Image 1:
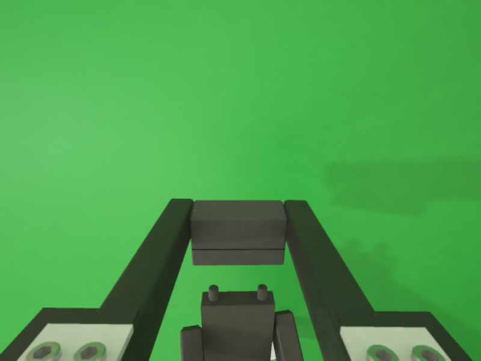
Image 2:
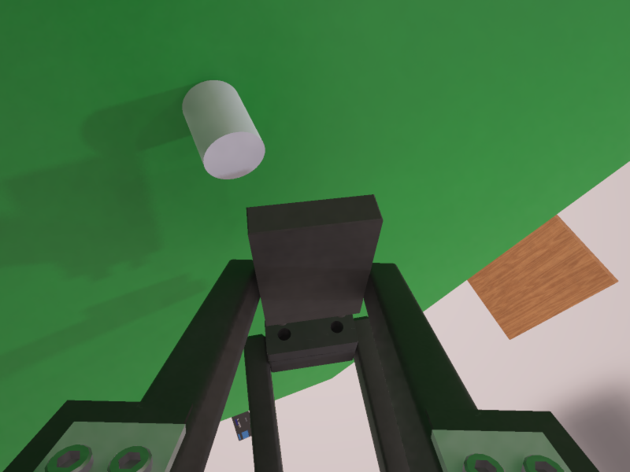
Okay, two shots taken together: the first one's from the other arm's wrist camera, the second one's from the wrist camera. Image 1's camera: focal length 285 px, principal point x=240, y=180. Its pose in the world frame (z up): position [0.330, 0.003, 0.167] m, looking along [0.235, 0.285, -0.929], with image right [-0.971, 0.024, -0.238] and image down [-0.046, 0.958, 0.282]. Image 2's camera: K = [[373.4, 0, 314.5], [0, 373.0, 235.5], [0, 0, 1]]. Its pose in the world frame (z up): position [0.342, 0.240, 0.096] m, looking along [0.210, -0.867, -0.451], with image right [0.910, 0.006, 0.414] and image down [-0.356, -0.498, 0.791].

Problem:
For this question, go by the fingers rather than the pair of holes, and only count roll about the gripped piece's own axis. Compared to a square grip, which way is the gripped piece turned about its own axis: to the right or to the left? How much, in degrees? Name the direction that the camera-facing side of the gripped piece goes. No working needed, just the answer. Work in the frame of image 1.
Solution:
10 degrees left

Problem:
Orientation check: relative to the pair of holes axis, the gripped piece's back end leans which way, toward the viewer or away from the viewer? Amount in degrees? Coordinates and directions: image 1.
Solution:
0 degrees

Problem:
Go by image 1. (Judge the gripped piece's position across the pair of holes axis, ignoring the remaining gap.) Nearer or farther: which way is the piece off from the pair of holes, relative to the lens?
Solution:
Nearer
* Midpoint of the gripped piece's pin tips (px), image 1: x=238, y=287
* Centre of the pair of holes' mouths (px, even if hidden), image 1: x=237, y=253
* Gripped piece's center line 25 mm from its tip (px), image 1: x=237, y=323
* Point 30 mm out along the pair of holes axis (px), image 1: x=237, y=300
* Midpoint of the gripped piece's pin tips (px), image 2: x=311, y=316
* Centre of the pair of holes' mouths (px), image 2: x=310, y=330
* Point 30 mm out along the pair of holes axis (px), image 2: x=311, y=298
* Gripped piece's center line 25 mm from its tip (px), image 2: x=312, y=285
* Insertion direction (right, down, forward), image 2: [-0.02, 0.62, 0.79]
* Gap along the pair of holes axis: 18.7 mm
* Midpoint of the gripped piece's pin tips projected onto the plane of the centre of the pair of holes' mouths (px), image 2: x=310, y=335
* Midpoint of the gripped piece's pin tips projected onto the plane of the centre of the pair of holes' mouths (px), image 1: x=238, y=256
